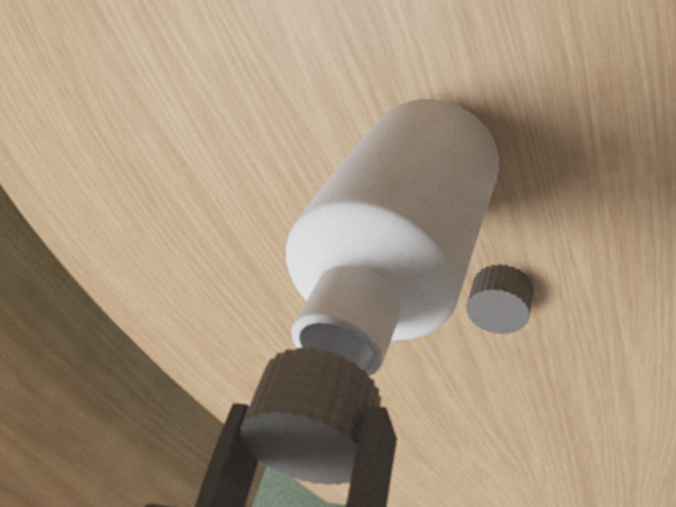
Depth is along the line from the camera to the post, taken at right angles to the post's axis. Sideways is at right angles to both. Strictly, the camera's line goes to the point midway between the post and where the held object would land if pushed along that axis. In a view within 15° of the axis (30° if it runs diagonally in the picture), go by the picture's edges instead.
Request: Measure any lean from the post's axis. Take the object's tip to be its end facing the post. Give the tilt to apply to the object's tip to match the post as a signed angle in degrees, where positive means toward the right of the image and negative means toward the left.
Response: +4°
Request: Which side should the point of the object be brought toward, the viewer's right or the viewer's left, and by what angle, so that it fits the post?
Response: The viewer's right, 4°
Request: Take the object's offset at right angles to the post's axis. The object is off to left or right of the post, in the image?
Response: Right
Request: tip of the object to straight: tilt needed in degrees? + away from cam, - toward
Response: -8°
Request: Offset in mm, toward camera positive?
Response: 2 mm
